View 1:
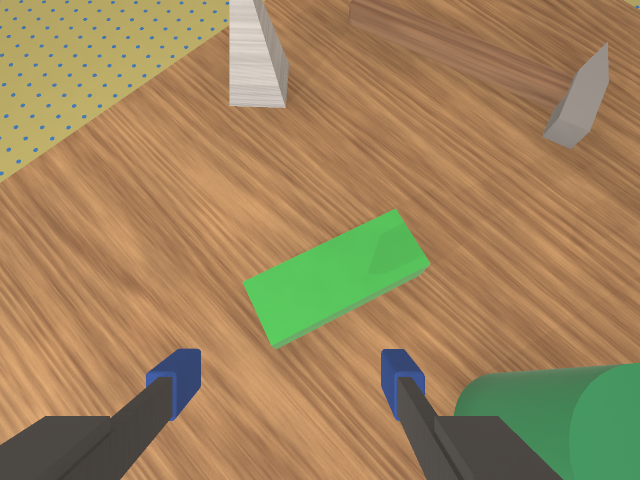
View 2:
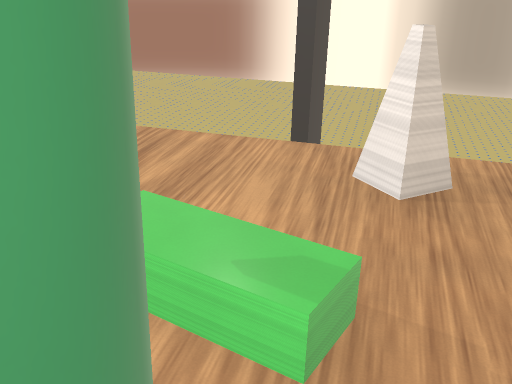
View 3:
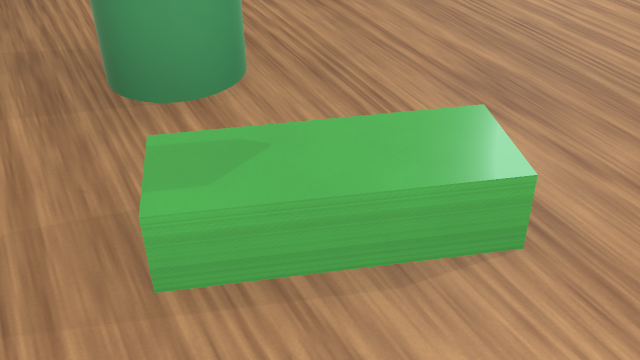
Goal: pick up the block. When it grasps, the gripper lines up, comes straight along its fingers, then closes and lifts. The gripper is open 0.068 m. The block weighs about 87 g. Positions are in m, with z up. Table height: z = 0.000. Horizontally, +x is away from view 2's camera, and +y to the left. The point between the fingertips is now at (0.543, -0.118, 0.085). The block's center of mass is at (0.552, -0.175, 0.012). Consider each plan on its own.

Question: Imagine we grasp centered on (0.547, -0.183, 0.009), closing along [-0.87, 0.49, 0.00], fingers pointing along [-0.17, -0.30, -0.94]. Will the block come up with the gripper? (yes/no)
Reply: yes

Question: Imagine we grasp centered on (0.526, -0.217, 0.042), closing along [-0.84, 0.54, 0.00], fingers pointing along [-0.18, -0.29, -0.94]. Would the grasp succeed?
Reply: No

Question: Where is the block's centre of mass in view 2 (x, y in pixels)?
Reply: (208, 268)

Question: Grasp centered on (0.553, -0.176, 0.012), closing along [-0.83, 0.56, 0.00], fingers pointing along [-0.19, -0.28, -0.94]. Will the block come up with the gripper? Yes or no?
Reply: Yes

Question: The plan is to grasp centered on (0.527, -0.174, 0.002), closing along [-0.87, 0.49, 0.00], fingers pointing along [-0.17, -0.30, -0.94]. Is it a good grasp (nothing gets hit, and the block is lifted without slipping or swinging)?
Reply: No.

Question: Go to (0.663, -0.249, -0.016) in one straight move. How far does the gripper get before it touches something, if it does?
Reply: About 0.168 m

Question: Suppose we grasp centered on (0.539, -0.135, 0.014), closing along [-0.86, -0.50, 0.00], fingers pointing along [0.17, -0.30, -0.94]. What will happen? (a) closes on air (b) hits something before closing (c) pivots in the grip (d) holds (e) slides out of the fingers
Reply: e

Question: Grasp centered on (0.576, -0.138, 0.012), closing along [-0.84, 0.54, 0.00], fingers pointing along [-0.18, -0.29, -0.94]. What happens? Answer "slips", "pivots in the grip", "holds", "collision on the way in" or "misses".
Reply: holds

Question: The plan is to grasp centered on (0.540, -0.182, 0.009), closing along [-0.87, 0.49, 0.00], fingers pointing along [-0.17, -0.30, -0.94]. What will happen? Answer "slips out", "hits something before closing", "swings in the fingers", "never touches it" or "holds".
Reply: holds

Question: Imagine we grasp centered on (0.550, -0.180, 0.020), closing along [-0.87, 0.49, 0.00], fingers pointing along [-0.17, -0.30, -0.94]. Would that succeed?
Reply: Yes.

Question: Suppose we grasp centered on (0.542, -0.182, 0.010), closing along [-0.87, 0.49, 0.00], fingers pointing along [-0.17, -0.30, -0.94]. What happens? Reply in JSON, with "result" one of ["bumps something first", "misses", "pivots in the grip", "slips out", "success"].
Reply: {"result": "success"}
